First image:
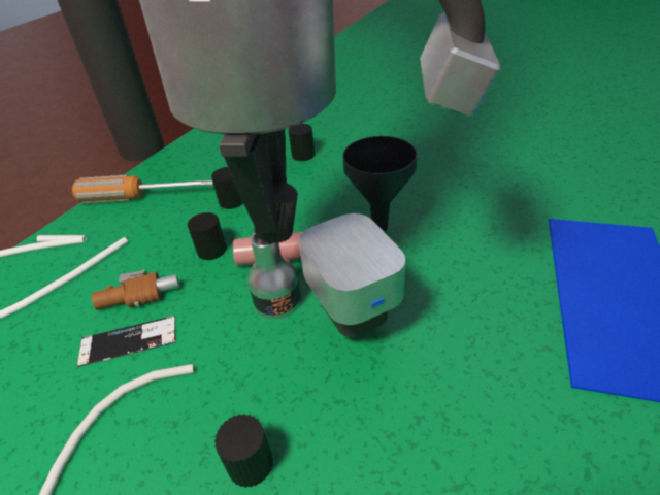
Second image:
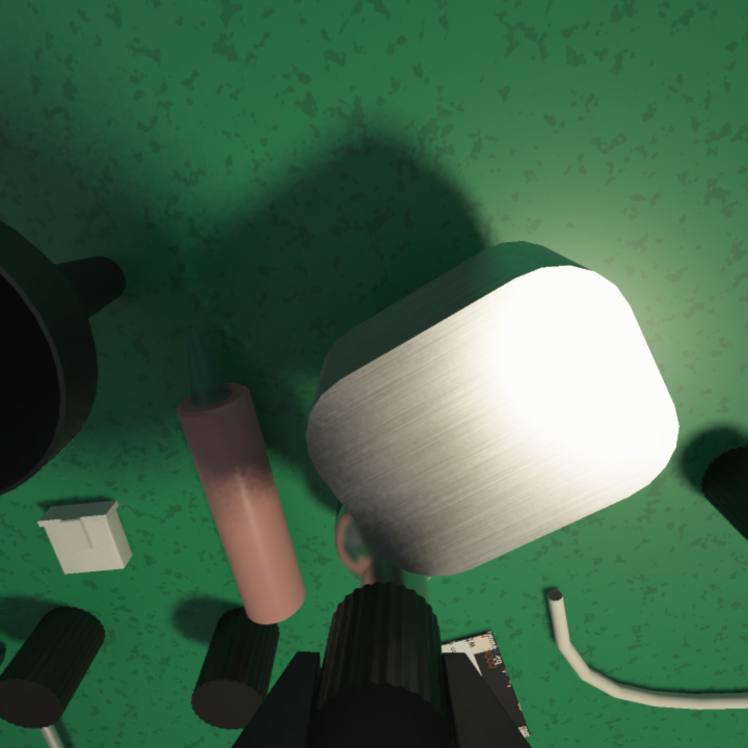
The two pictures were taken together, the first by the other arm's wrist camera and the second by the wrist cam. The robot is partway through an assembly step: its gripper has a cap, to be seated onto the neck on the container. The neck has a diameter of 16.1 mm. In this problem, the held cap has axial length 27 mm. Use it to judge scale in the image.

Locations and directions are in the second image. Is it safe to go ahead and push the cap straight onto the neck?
No. Tilt the cap's rear end 2° right and 13° farther from the camera, pivoting on its leading end. Shift the cap 2 mm right and 6 mm farther from the camera. Then push it straight on.
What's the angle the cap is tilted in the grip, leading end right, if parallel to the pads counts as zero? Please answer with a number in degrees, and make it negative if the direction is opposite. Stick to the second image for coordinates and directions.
3
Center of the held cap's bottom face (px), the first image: x=273, y=231
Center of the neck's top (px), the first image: x=263, y=237
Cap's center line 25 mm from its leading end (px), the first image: x=277, y=195
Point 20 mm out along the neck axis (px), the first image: x=257, y=209
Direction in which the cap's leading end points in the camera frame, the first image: [-0.16, 0.76, 0.63]
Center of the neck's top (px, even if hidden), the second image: x=396, y=640
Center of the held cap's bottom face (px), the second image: x=384, y=632
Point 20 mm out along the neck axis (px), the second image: x=399, y=737
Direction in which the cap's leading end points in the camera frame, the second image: [0.05, -0.16, 0.99]
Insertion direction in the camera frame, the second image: [0.01, -0.38, 0.93]
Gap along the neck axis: 3 mm
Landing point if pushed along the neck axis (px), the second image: x=384, y=621
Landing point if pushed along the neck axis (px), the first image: x=274, y=234
